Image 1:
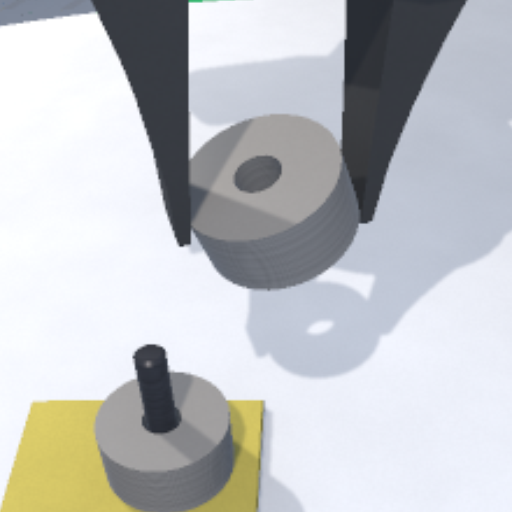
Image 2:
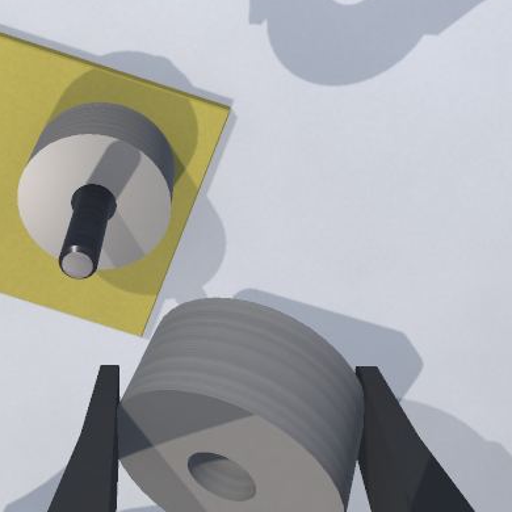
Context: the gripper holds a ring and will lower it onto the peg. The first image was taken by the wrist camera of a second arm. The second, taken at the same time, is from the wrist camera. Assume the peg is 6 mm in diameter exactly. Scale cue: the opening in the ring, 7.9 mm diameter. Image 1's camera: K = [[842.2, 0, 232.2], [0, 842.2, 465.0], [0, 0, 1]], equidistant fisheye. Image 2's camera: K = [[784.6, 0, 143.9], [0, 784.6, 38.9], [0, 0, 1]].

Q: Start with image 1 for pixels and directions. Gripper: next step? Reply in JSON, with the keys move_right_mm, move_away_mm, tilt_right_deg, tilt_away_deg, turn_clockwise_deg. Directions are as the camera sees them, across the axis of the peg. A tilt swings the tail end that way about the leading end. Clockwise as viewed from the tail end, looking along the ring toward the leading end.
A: {"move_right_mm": -25.1, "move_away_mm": -4.4, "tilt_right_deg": 16, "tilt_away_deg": 14, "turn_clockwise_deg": 0}
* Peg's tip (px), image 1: (149, 352)
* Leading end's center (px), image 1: (281, 225)
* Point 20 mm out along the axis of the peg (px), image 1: (132, 263)
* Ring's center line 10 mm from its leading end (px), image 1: (264, 187)
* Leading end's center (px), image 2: (255, 377)
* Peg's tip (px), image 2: (77, 265)
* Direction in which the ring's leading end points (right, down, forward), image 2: [0.39, -0.48, 0.79]
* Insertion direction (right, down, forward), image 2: [0.08, -0.33, 0.94]
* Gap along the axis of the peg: 21.3 mm
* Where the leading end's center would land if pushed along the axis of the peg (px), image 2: (247, 271)
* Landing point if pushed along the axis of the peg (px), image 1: (285, 322)
